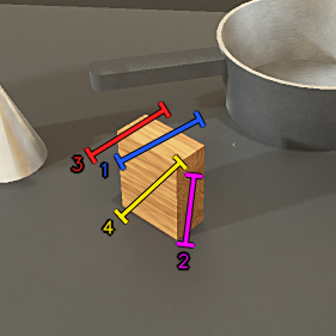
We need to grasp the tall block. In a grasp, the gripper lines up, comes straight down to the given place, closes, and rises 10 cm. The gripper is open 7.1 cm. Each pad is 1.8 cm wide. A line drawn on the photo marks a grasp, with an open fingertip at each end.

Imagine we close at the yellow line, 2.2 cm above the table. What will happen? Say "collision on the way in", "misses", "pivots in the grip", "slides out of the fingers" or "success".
success
